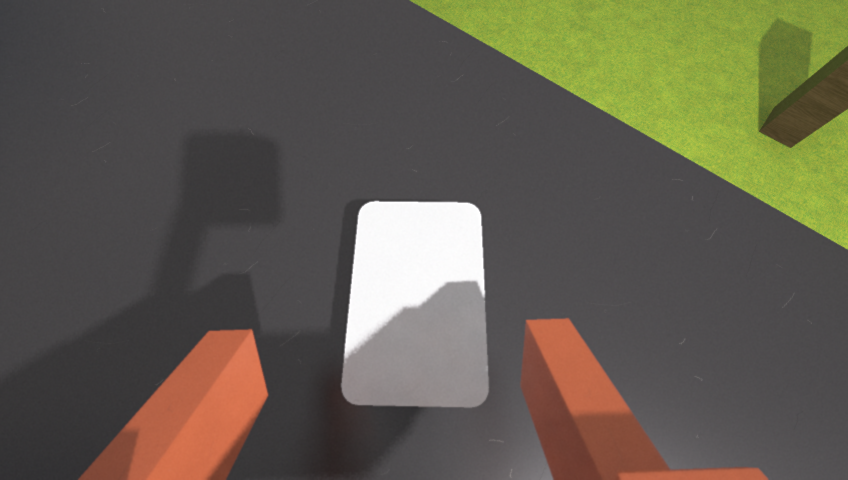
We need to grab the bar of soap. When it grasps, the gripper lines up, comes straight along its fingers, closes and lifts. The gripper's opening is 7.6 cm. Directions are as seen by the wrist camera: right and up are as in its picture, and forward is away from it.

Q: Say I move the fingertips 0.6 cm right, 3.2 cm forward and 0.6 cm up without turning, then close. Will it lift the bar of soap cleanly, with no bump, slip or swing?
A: Yes
